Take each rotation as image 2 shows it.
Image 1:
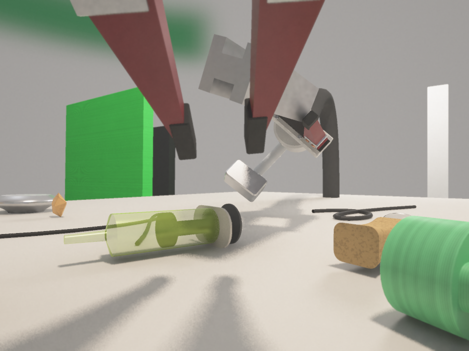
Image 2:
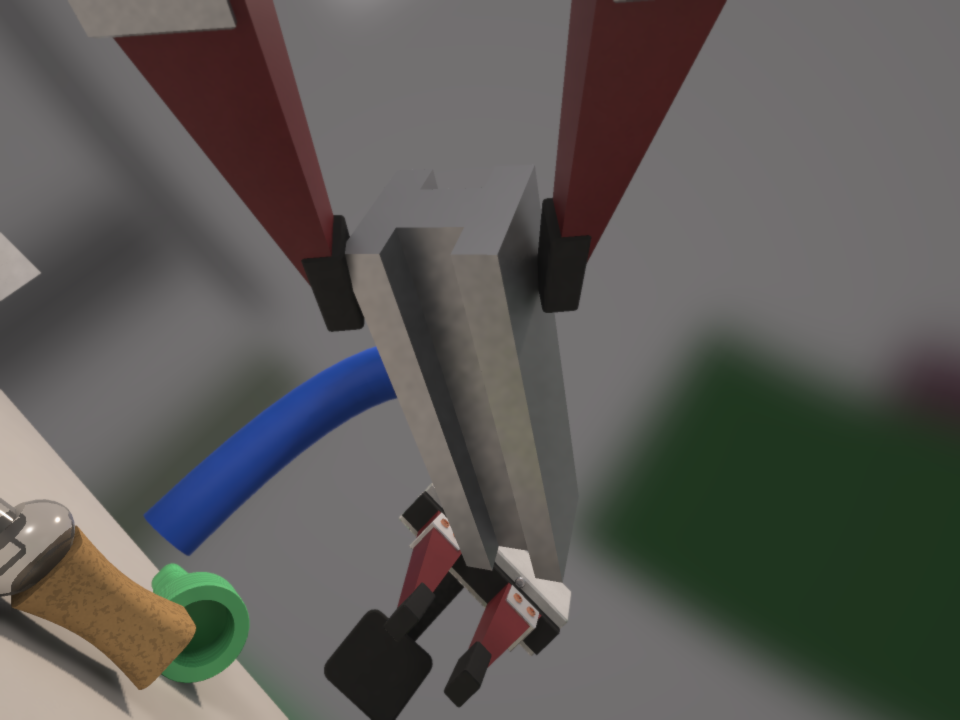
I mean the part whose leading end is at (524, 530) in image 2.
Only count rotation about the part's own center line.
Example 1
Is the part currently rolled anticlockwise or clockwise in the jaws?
Clockwise

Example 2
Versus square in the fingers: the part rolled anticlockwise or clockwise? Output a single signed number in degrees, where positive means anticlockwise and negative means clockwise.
-21
